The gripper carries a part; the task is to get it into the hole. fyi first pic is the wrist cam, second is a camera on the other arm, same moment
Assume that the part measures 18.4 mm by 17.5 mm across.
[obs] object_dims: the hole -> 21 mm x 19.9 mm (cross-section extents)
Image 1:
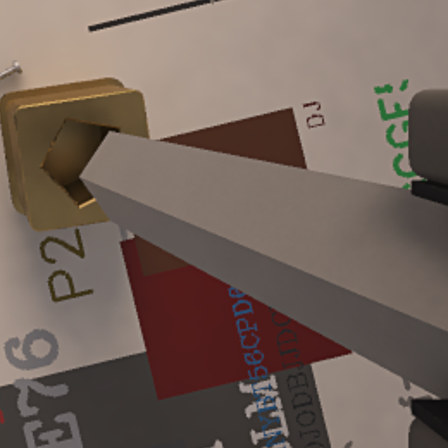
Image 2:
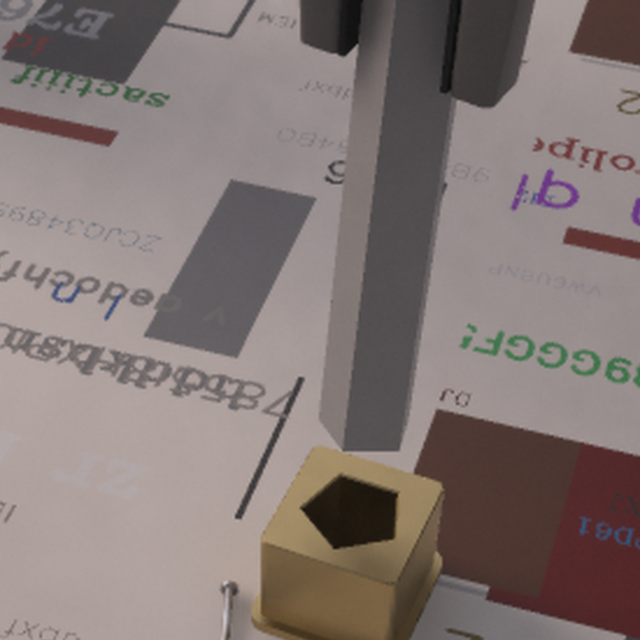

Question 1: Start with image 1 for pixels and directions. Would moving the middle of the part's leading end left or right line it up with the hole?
left

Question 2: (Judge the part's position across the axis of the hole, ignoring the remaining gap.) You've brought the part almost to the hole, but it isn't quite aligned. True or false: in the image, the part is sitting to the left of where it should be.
False

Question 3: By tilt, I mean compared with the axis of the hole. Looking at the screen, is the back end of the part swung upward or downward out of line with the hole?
upward

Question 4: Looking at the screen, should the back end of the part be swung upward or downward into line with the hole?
downward

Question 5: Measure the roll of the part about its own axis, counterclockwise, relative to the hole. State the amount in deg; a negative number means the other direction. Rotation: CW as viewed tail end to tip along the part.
-8

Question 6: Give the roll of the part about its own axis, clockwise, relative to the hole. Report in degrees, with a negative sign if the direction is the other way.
8

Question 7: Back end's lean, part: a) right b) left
a

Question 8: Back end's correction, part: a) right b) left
b
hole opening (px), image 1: (87, 160)
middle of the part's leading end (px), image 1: (124, 175)
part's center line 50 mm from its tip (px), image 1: (288, 232)
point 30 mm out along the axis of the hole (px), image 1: (119, 186)
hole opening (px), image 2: (354, 511)
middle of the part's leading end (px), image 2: (365, 428)
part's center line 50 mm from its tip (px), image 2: (395, 199)
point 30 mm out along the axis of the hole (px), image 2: (362, 406)
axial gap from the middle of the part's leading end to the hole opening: 21.4 mm
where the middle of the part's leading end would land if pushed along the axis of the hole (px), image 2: (359, 501)
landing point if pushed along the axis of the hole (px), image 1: (100, 158)

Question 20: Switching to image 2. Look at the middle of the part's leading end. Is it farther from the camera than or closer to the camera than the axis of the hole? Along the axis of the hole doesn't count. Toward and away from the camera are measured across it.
farther

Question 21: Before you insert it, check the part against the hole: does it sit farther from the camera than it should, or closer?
Farther
